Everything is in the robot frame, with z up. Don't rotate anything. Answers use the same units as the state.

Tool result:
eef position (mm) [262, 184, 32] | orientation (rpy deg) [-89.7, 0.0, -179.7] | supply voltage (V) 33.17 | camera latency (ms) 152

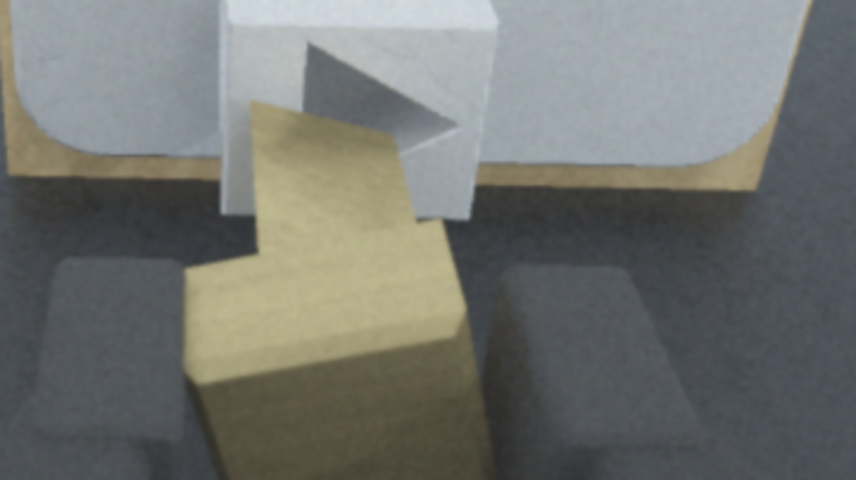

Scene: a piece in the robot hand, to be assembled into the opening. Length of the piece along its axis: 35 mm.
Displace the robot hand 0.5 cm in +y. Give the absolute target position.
[262, 189, 32]
